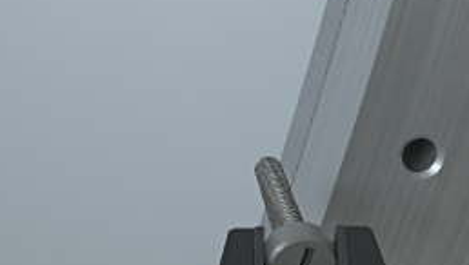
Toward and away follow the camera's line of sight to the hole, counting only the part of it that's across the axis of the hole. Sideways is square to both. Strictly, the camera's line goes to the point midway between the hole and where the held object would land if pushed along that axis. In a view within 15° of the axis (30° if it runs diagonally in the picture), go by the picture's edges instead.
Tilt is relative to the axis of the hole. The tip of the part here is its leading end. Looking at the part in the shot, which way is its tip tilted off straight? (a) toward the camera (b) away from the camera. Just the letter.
a
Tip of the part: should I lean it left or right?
Right.
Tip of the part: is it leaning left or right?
Left.
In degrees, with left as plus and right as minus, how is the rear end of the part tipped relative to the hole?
-6°
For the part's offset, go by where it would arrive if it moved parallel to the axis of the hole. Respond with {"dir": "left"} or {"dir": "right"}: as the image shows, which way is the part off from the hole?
{"dir": "left"}
